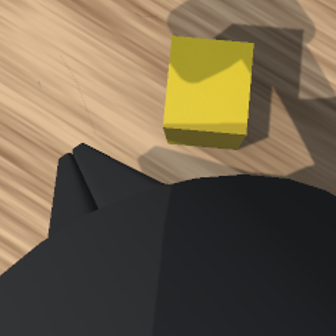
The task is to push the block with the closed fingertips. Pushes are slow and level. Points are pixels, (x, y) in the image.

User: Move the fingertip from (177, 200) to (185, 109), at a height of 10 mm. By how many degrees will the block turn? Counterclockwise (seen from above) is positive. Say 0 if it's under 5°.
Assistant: -24
